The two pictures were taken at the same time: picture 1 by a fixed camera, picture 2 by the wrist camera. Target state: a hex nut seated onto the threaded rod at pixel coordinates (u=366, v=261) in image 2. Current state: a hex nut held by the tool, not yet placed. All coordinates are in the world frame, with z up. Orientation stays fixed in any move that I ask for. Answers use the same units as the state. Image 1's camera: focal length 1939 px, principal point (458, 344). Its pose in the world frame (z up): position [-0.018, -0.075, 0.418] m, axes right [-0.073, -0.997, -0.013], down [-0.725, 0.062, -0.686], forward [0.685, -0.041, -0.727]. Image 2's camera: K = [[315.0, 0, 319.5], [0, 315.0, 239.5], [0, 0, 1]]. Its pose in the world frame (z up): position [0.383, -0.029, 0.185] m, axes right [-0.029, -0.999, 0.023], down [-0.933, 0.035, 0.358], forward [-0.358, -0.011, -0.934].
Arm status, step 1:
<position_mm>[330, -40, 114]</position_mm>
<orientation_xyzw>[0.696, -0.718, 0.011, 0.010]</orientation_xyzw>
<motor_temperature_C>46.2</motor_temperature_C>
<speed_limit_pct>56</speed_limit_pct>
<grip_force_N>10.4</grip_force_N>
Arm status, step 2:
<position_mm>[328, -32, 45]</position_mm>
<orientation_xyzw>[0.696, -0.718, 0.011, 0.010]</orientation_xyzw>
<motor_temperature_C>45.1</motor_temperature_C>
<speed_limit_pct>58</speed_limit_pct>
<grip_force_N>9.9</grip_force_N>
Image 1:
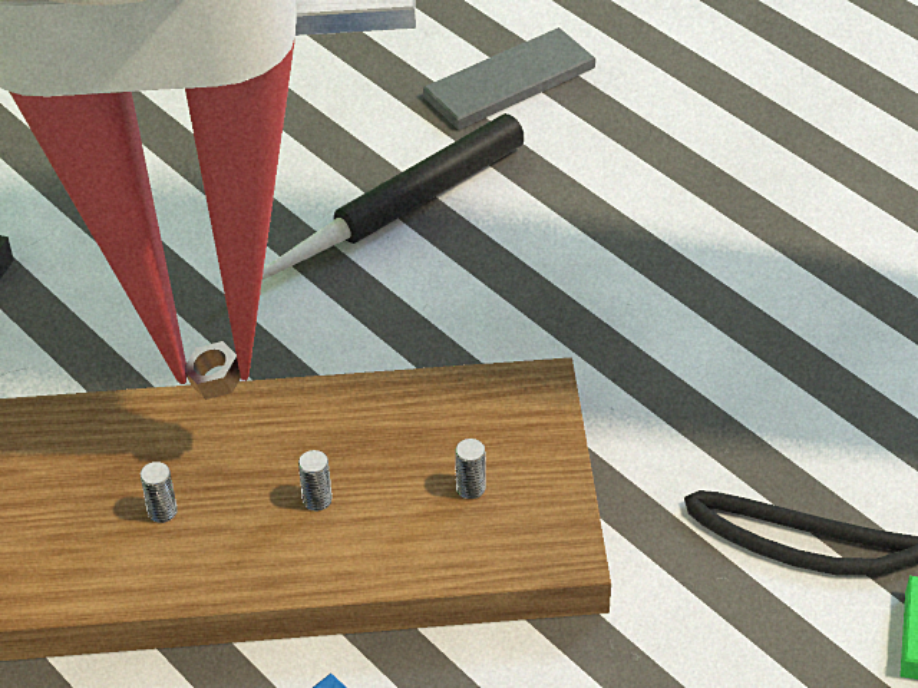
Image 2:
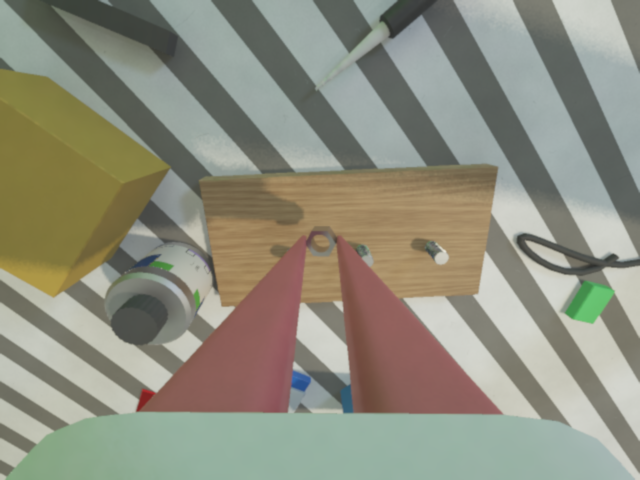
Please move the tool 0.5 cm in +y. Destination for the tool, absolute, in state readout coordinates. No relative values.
[328, -27, 45]
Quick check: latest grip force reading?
9.9 N
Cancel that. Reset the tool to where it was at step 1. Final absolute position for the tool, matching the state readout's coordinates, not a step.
[330, -40, 114]
